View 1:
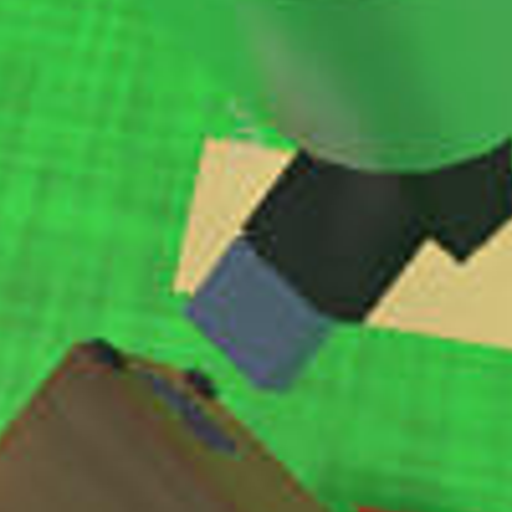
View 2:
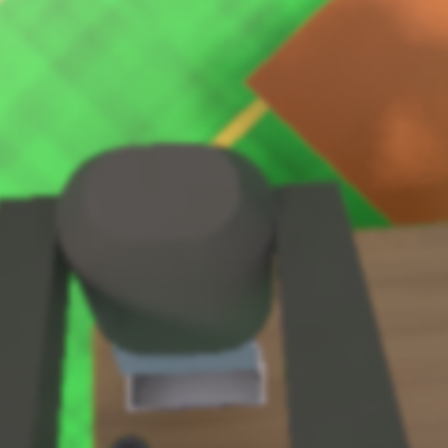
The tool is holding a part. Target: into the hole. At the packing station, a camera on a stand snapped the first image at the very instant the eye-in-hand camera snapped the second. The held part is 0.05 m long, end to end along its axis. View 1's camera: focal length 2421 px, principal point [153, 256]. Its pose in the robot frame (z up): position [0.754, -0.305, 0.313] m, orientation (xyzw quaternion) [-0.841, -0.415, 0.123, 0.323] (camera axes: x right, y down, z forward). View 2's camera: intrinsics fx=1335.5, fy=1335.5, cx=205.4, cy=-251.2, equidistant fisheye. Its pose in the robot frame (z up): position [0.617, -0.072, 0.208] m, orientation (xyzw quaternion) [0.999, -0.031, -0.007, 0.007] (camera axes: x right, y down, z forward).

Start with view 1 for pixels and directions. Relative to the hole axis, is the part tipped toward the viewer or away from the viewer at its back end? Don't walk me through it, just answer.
toward

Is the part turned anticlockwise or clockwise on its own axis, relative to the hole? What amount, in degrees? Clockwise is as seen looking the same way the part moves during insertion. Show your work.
Across its tip, its midline runs from [202, 314] to [281, 394]
Matched to the hole, that would run from [202, 314] to [281, 394]
So it's rolled about 0°
Answer: 0°

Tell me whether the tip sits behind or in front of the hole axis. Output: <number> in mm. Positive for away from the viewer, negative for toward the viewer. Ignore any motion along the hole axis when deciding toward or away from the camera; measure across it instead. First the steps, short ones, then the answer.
View 1: tip at [241, 353], hole at [191, 414]
View 2: tip at [187, 328], hole at [195, 363]
Let g be the gap along the axis, d the offset away from view 1's camera, and s the offset to the right in view 1
s ≈ 0.0 mm
In view 1 it looks 11.1 mm out along the axis: 0.98 g + 0.22 d = 11.1
In view 2 it looks 4.8 mm out along the axis: 0.36 g + 0.88 d + 0.29 s = 4.8
Solving: g = 11.1 mm, d = 0.9 mm
Answer: 0.9
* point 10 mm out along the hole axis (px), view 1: [235, 360]
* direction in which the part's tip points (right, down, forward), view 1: [-0.57, 0.77, 0.28]
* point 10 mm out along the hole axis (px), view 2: [190, 336]
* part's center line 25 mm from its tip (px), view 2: [176, 270]
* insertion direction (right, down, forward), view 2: [0.05, 0.74, 0.68]
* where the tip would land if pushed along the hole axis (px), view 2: [192, 358]
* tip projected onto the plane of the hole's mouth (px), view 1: [192, 413]
